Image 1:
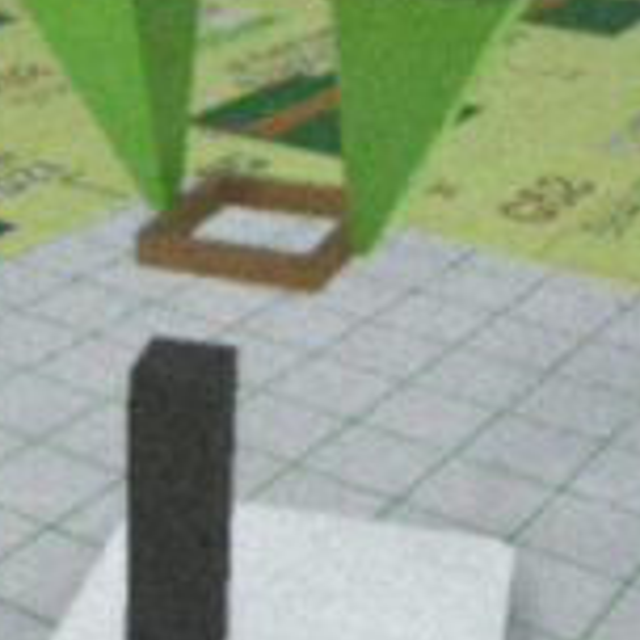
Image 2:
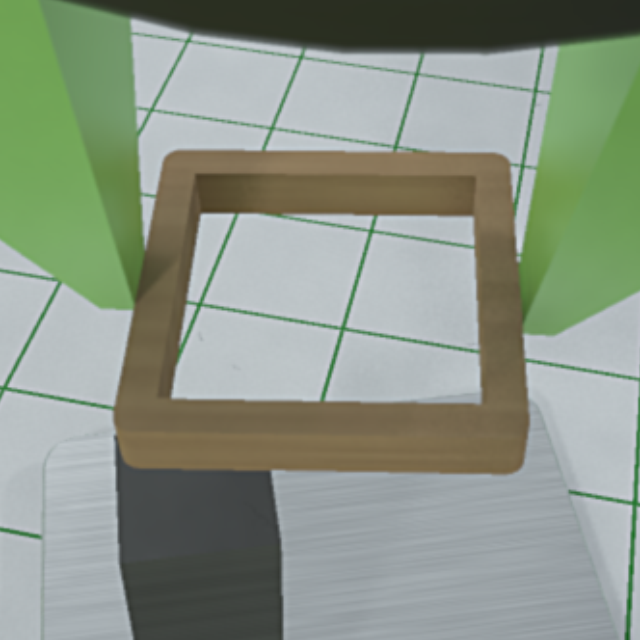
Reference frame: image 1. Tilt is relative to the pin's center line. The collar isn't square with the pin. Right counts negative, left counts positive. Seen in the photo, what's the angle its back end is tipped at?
3°
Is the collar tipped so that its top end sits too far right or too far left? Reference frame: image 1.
left
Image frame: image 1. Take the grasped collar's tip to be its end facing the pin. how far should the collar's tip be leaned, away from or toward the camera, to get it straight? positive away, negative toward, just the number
-2°
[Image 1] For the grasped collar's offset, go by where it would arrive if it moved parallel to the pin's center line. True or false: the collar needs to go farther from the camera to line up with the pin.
True
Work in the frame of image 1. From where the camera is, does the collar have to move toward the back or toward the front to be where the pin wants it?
back
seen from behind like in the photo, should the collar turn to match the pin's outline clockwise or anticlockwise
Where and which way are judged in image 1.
anticlockwise
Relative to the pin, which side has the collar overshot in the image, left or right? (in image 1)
Right
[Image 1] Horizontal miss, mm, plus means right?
13.4 mm
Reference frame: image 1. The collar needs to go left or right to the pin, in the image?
Left
